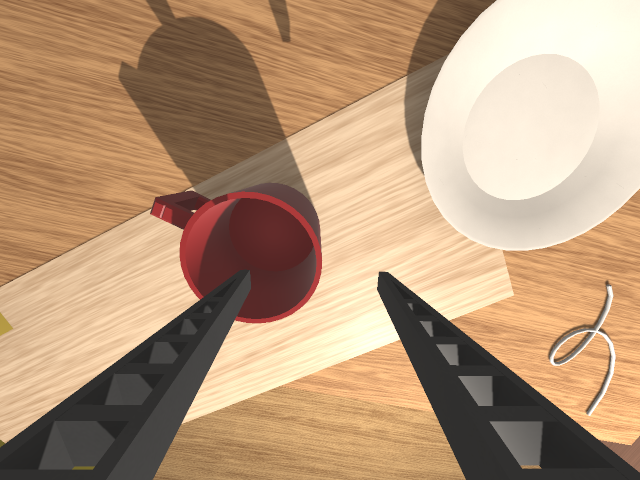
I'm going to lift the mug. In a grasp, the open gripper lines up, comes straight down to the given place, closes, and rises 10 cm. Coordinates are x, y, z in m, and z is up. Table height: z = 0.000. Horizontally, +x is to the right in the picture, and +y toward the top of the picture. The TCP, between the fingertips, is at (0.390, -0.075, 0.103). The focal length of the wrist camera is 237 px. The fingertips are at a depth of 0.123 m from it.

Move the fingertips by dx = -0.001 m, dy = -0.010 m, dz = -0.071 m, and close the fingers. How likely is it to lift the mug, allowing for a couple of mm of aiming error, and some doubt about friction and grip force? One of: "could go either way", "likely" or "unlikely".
likely

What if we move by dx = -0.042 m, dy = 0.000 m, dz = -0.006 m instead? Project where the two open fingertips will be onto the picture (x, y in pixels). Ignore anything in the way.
(174, 274) and (297, 275)

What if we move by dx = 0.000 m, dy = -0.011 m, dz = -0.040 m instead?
(267, 267) and (362, 269)

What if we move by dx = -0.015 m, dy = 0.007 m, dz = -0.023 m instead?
(235, 251) and (344, 252)

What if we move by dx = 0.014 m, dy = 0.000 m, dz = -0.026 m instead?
(284, 260) and (390, 261)

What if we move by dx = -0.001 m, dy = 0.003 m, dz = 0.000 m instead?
(247, 272) and (375, 274)

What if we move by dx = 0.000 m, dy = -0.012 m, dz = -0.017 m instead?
(259, 284) and (369, 285)

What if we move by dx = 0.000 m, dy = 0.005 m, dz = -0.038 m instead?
(265, 246) and (364, 248)

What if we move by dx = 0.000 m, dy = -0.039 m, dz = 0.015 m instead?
(249, 362) and (379, 363)
